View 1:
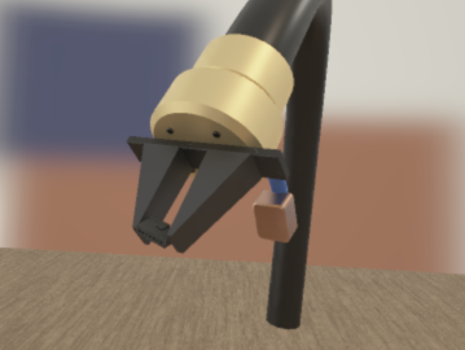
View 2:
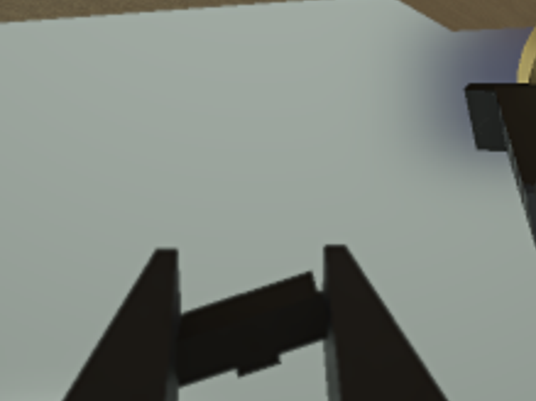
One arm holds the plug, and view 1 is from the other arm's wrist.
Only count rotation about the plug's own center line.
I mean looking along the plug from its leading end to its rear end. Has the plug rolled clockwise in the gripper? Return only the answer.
yes
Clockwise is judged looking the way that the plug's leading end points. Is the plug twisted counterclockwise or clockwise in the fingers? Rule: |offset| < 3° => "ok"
counterclockwise
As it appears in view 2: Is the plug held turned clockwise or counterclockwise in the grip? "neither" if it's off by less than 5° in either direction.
counterclockwise
